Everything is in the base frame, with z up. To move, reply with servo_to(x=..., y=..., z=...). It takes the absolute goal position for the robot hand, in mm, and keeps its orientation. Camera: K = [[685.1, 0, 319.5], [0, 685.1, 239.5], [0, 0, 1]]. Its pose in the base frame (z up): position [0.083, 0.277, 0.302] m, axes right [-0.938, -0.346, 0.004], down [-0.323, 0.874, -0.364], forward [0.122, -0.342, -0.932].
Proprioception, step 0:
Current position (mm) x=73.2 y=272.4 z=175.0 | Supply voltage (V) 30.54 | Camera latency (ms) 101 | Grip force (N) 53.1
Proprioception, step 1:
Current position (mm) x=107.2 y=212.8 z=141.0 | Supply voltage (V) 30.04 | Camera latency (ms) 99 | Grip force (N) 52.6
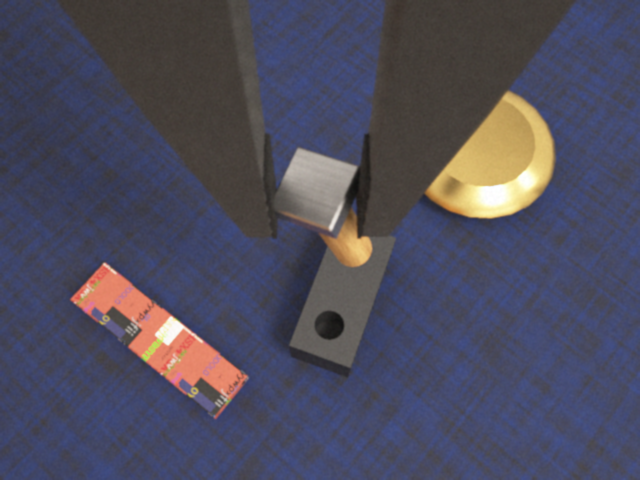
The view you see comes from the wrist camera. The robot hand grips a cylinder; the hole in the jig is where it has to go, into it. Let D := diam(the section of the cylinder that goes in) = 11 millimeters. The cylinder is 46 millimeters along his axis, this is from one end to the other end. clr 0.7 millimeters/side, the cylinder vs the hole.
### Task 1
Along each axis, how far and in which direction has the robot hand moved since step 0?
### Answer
x=34.0 y=-59.6 z=-34.0
